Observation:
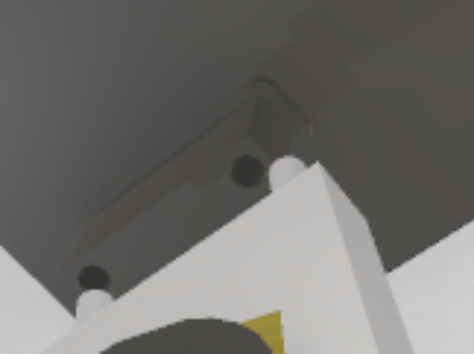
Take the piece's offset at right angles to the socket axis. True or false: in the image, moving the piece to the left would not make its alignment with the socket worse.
True
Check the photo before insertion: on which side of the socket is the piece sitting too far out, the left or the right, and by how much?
The right, 2.9 mm
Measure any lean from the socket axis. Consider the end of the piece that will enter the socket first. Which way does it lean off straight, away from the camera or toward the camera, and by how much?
Away from the camera, 6.6°
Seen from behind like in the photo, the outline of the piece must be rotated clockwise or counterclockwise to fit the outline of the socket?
counterclockwise
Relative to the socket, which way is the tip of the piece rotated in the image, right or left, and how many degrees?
Left, 11.8 degrees
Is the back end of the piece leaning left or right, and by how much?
Right, 11.8°
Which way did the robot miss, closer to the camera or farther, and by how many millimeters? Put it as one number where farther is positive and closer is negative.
-8.4 mm
